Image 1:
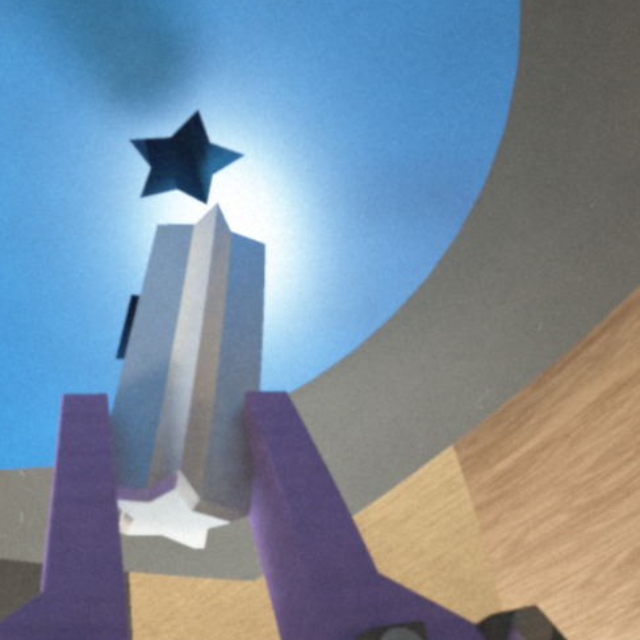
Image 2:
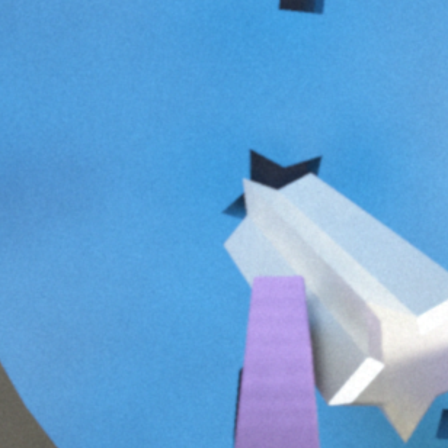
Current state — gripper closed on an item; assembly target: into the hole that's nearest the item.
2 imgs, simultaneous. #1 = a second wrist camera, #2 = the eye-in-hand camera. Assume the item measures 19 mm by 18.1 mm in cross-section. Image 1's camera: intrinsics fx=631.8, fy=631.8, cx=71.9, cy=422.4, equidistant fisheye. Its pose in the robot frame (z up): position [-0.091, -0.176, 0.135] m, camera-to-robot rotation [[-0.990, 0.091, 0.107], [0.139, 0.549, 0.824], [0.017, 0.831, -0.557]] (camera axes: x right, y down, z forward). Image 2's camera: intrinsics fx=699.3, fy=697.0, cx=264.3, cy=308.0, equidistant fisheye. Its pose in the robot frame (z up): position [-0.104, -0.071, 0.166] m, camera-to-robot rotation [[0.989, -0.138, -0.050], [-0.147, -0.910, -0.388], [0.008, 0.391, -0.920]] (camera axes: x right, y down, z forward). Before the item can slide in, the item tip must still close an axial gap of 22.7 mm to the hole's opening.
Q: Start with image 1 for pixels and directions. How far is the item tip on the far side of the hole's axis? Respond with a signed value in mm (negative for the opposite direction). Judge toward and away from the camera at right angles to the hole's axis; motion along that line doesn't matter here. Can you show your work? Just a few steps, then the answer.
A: Image 1: tip at [209, 243], hole at [184, 162]
Image 2: tip at [276, 220], hole at [280, 200]
Let g be the gap along the axis, d the offset away from image 1's camera, and s the offset to the right in image 1
s ≈ 0.7 mm
In image 1 it looks 14.8 mm out along the axis: 0.56 g + 0.83 d = 14.8
In image 2 it looks 3.3 mm out along the axis: 0.25 g - 0.94 d + 0.22 s = 3.3
Solving: g = 22.5 mm, d = 2.6 mm
=> 2.6

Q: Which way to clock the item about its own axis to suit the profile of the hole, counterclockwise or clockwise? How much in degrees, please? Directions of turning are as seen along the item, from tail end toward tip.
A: Clockwise, 7°

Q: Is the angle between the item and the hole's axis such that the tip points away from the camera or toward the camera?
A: Away

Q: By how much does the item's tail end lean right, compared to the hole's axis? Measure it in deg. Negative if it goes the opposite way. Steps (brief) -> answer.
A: Tip at [209, 243]
50 mm back along its center line: [172, 489]
If it were straight, that would be at [266, 501]
The difference has a component of 88.9 px left
At about 7.86 px/mm, that's 88.9 / 7.86 = 11.3 mm
Its tail end leans asin(11.3 / 50) = 13° that way, so its tip points right
=> -13

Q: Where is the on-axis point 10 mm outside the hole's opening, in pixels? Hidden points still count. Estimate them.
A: [192, 191]

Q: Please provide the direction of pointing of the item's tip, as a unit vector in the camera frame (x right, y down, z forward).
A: [0.23, -0.79, 0.56]

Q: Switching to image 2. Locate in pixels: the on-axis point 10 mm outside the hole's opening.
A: [282, 212]

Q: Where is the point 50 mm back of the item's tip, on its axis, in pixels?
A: [400, 351]

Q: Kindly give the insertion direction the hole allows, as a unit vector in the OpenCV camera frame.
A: [-0.01, -0.39, 0.92]

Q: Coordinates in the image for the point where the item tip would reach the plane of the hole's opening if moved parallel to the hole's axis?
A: [273, 189]

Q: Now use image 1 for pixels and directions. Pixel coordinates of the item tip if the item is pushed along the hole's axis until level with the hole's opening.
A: [190, 171]

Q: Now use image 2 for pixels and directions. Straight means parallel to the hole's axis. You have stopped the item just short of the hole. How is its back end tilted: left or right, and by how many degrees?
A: Right, 14°

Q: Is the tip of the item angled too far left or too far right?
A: Too far left
